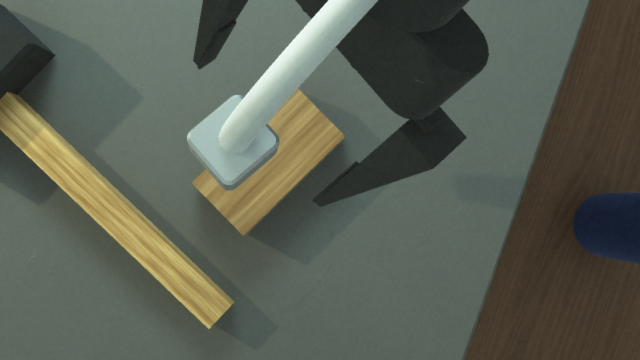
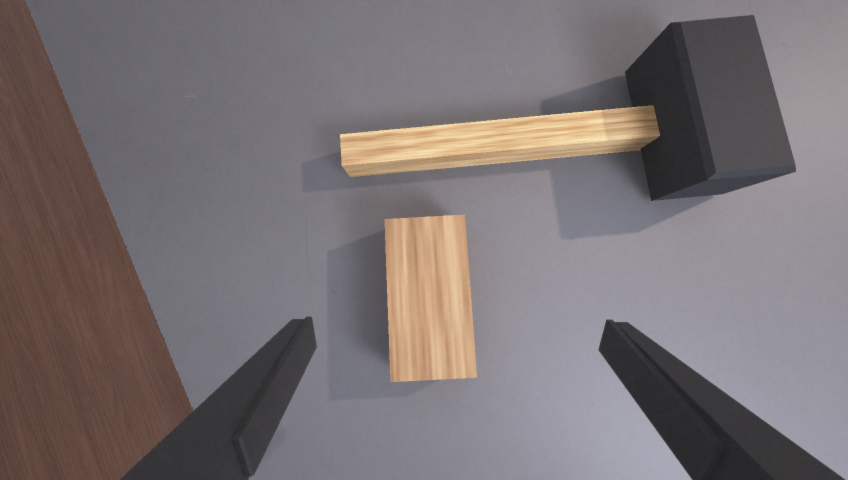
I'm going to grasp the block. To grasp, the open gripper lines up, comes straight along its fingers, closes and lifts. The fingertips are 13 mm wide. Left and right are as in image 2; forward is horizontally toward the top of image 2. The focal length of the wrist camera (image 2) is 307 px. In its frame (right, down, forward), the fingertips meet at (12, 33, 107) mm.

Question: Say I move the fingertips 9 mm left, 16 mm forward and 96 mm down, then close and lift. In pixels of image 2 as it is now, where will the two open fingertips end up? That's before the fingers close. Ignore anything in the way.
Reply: (354, 285) and (504, 286)

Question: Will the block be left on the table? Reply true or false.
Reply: false

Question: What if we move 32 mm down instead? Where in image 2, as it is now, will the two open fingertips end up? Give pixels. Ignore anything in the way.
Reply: (340, 320) and (562, 323)

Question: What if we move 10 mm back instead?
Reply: (313, 360) and (603, 363)

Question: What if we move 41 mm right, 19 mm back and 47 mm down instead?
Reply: (430, 356) and (635, 359)

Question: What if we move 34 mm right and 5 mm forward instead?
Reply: (411, 318) and (699, 321)
